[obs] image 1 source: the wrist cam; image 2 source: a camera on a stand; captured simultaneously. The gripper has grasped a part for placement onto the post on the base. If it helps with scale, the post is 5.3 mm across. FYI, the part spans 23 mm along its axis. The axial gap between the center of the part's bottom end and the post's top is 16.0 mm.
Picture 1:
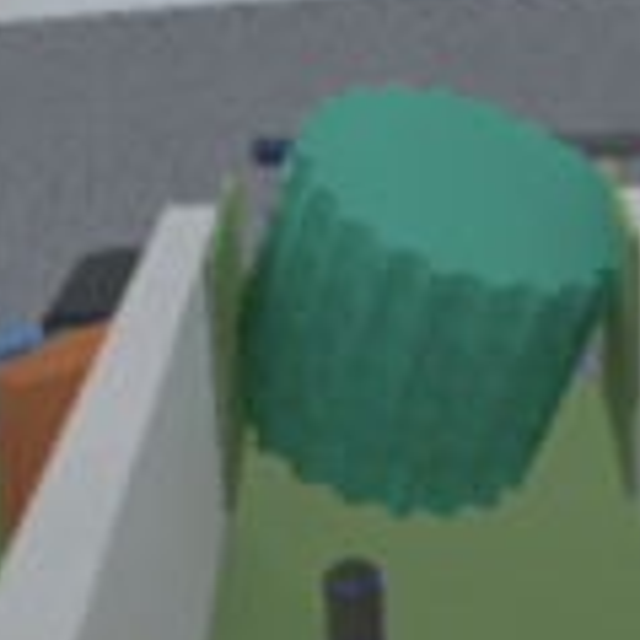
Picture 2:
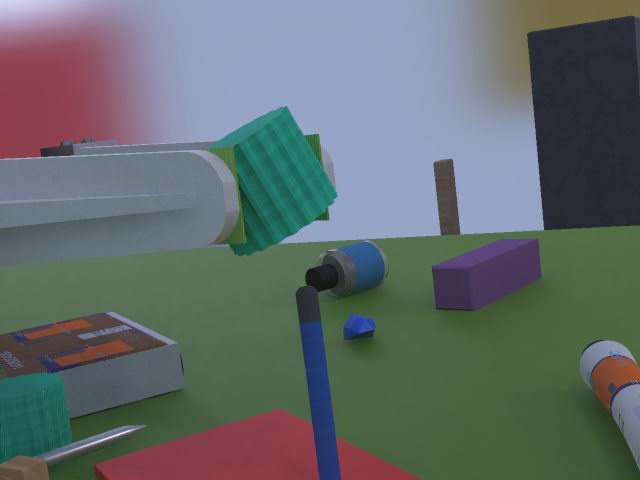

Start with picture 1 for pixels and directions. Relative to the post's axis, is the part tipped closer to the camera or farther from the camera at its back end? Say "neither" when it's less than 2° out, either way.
Closer
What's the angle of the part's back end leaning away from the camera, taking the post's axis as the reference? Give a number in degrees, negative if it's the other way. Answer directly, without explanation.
-15
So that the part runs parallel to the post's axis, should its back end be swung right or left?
Left
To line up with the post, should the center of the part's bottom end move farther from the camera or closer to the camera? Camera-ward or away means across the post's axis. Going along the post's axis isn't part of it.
Farther
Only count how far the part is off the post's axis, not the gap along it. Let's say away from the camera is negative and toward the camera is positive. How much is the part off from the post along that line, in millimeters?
+1.1 mm
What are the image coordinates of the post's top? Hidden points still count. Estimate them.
x=352, y=565
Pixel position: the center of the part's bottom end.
x=379, y=404
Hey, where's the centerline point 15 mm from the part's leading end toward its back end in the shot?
x=435, y=262
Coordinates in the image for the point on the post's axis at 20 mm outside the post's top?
x=340, y=357
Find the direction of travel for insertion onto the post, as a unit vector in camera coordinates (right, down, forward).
[0.06, 0.95, 0.30]
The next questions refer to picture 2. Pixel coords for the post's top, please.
x=305, y=287
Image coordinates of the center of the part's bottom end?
x=285, y=223
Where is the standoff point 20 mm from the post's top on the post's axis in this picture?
x=295, y=203
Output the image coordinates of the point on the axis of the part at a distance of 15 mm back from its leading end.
x=252, y=168
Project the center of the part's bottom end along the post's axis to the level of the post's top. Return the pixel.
x=294, y=290
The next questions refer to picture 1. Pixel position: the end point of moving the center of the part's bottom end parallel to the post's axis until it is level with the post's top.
x=387, y=569
